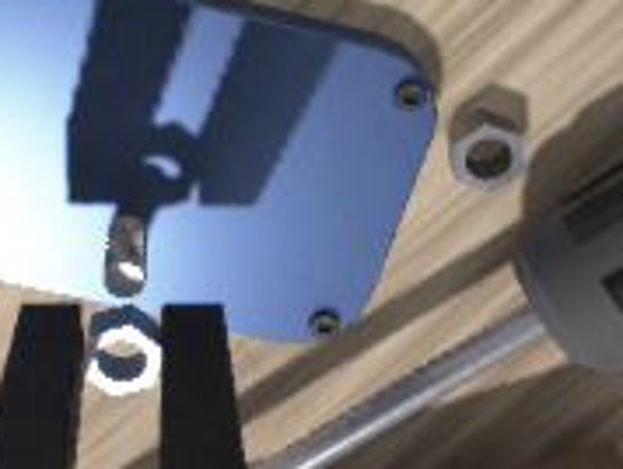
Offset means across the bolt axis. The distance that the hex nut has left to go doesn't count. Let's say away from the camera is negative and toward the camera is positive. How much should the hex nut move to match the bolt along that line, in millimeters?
+4.4 mm
